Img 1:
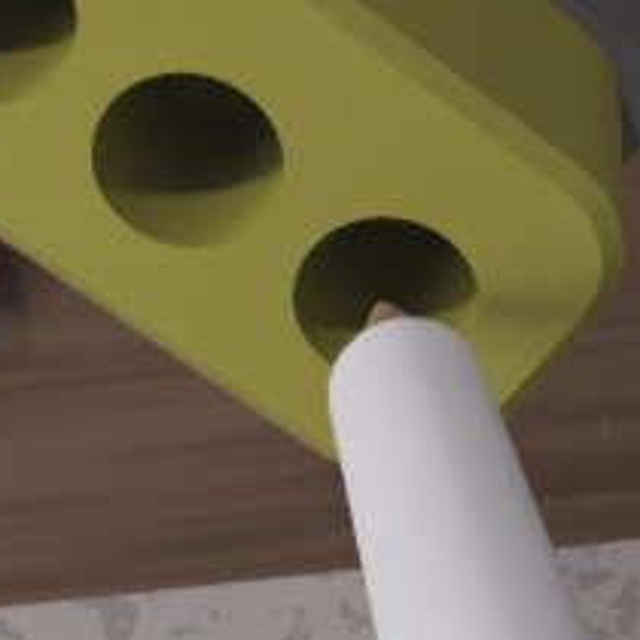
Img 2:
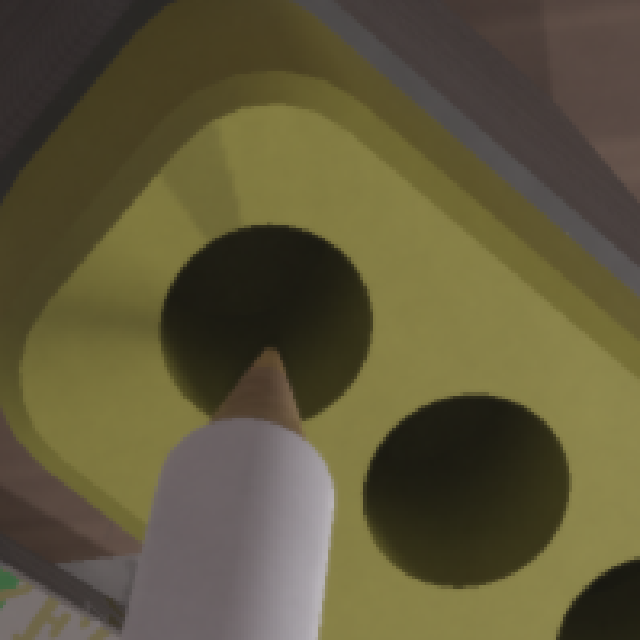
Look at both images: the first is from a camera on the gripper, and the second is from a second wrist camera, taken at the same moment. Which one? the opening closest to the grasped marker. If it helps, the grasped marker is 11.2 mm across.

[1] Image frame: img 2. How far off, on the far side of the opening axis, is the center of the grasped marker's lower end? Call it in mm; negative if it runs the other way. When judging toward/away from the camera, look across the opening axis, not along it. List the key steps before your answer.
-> Img 2: leading end at (270, 355), opening at (266, 328)
Img 1: leading end at (382, 308), opening at (386, 301)
Let g be the gap along the axis, d the offset away from img 2's camera, and s the offset to the right in img 2
s ≈ -0.2 mm
In img 2 it looks 1.8 mm out along the axis: 0.32 g + 0.95 d = 1.8
In img 1 it looks 0.6 mm out along the axis: 0.46 g - 0.78 d + 0.42 s = 0.6
Solving: g = 3.0 mm, d = 0.9 mm
Answer: 0.9

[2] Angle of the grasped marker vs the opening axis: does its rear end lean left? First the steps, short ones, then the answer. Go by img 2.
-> Leading end at (270, 355)
30 mm back along its center line: (229, 585)
If it were straight, that would be at (319, 516)
The difference has a component of 106.5 px left
At about 16.89 px/mm, that's 106.5 / 16.89 = 6.3 mm
Its rear end leans asin(6.3 / 30) = 12° that way, so its leading end points right
Answer: yes

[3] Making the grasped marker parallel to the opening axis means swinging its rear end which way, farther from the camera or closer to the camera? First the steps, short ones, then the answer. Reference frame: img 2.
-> Leading end at (270, 355)
30 mm back along its center line: (229, 585)
If it were straight, that would be at (319, 516)
The difference has a component of 45.0 px farther from the camera
At about 15.44 px/mm, that's 45.0 / 15.44 = 2.9 mm
Its rear end leans asin(2.9 / 30) = 6° that way, so its leading end points closer to the camera
Answer: closer
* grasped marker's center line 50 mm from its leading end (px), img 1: (458, 565)
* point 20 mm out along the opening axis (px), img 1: (367, 427)
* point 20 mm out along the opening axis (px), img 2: (295, 425)
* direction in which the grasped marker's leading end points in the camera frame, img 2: [0.16, -0.57, 0.81]
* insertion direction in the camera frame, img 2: [-0.01, -0.44, 0.90]
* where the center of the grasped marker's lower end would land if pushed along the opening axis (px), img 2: (266, 341)
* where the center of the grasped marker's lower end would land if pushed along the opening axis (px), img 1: (385, 290)

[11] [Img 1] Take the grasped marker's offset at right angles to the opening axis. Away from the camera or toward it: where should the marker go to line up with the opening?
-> Away from it

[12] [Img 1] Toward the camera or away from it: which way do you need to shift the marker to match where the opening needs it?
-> Away
